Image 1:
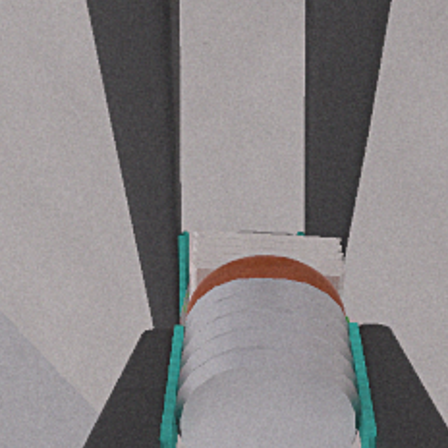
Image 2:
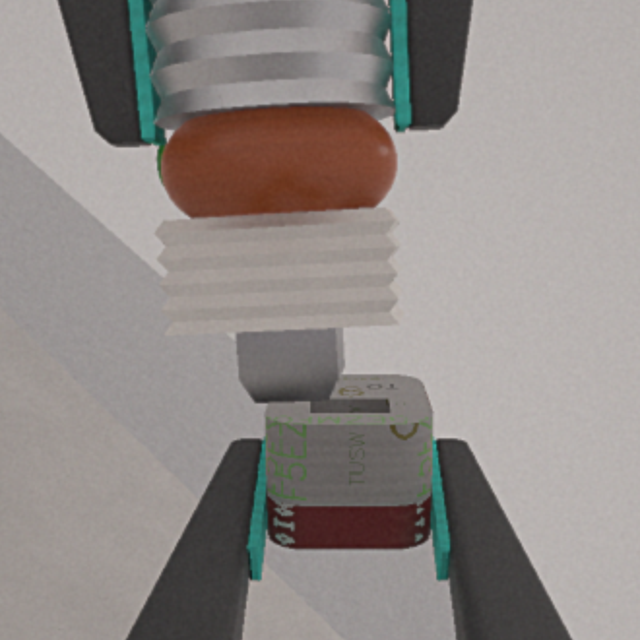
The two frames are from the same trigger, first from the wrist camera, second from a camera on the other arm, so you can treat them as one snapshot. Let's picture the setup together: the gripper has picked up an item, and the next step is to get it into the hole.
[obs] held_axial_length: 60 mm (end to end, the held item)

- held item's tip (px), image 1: (264, 245)
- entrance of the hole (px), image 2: (349, 405)
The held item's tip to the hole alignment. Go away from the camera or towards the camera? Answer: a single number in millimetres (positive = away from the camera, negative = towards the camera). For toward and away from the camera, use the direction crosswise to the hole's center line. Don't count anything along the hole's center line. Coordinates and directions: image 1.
29
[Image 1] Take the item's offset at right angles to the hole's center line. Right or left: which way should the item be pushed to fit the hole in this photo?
It should be pushed to the left.
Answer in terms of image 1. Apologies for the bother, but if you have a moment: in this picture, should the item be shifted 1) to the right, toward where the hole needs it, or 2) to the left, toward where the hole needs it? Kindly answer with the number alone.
2
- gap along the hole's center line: 9 mm
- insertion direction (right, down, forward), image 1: [0.06, -0.47, 0.88]
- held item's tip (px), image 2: (295, 397)
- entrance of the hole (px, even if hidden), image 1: (237, 337)
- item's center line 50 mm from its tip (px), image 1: (267, 388)
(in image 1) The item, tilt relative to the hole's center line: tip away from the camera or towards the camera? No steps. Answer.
towards
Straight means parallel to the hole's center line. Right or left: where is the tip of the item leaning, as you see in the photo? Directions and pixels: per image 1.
left
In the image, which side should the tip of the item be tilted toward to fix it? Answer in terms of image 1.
Right
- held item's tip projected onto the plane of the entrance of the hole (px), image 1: (266, 229)
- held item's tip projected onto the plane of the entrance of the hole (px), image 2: (296, 458)
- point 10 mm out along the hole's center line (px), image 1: (234, 360)
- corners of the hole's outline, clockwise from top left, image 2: (310, 398), (388, 398), (391, 412), (307, 412)
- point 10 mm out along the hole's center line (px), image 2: (349, 347)
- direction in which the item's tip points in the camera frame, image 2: [0.05, 0.98, 0.21]
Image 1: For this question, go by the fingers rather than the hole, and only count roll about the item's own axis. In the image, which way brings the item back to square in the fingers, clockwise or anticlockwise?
anticlockwise
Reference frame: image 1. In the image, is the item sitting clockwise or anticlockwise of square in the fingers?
clockwise
